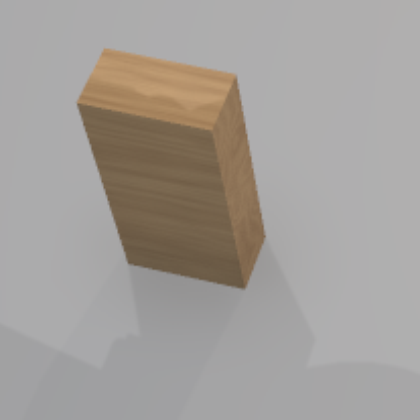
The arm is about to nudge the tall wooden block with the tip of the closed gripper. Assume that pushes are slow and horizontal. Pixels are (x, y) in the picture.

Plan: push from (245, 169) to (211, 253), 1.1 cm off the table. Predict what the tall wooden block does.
It slides, and turns clockwise by about 35° (seen from above).
